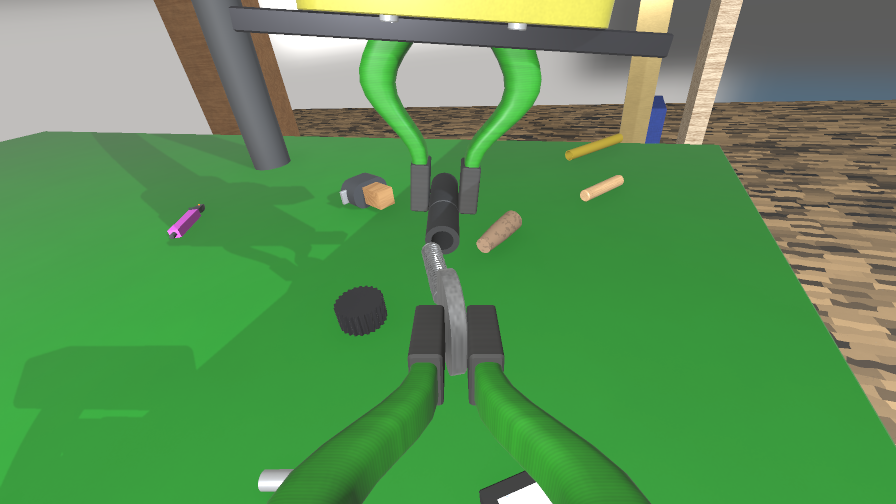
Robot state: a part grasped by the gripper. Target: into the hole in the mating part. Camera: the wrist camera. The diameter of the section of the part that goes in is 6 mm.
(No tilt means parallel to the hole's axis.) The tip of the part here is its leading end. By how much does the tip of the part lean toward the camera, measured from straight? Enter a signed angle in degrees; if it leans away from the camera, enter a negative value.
-2°
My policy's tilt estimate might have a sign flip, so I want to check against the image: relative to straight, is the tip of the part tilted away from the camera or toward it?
The tip is tilted away from the camera.
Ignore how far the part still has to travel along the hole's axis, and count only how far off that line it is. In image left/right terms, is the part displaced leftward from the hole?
Yes
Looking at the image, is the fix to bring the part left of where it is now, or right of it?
The fix is to bring it right.
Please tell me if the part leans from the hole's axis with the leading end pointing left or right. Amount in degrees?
12° left
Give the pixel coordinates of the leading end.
(430, 250)
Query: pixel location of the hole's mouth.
(442, 240)
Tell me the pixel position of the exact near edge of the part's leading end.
(431, 241)
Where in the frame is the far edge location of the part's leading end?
(430, 257)
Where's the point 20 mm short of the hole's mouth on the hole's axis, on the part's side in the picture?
(440, 281)
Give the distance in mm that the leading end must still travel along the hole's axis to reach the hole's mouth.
5.5 mm
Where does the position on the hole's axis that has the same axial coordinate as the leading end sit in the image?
(441, 250)
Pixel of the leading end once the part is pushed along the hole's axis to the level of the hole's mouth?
(431, 240)
